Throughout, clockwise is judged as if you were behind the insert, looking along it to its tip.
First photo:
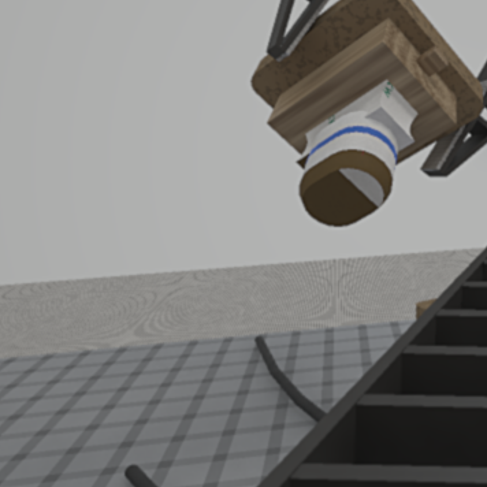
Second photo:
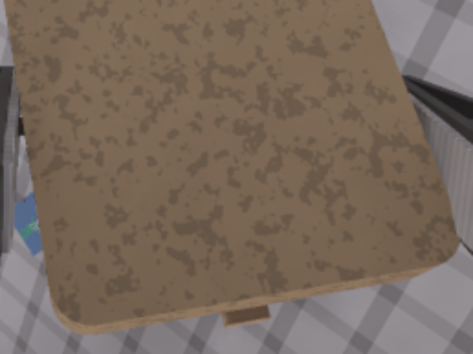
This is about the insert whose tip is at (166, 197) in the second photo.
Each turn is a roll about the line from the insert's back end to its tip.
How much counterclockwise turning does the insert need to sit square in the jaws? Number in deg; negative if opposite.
-10.2

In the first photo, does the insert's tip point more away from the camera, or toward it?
toward
